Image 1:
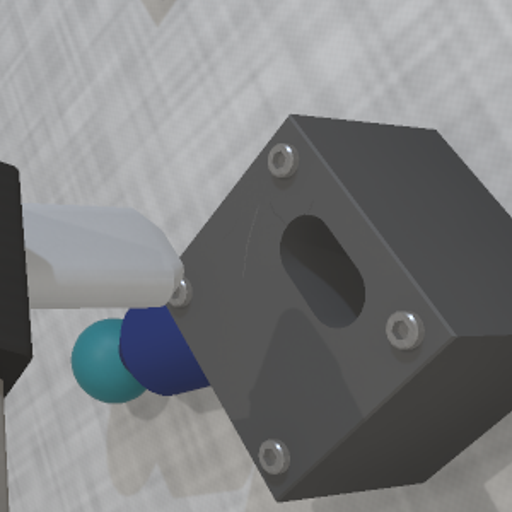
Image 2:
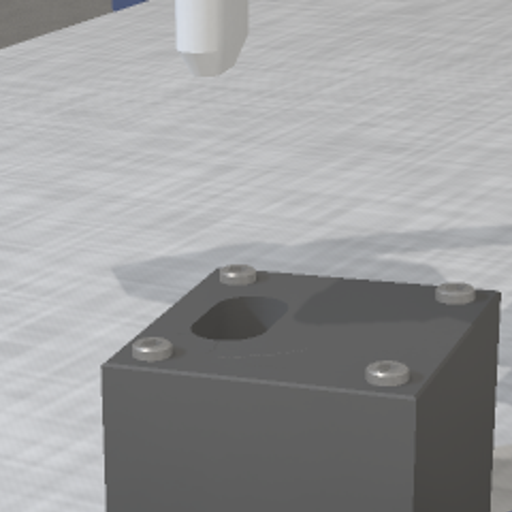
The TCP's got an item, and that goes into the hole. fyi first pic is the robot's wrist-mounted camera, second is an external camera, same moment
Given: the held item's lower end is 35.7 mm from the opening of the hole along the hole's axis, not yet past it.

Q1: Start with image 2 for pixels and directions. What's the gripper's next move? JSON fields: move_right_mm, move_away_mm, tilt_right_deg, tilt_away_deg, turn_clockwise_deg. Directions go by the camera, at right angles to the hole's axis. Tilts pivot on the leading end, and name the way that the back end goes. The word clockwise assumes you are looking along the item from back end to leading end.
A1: {"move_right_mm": 3.5, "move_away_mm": -2.9, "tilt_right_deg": 0, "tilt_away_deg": 0, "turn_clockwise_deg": 1}
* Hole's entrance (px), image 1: x=320, y=270
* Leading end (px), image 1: x=164, y=256
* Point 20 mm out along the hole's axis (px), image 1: x=226, y=269
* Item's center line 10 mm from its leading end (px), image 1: x=107, y=255
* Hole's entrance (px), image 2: x=240, y=317
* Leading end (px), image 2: x=213, y=69
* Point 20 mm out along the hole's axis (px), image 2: x=239, y=183
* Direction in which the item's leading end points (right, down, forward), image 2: [0.06, 0.90, 0.42]
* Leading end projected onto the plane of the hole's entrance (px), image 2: x=215, y=311
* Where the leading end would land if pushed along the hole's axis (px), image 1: x=342, y=259
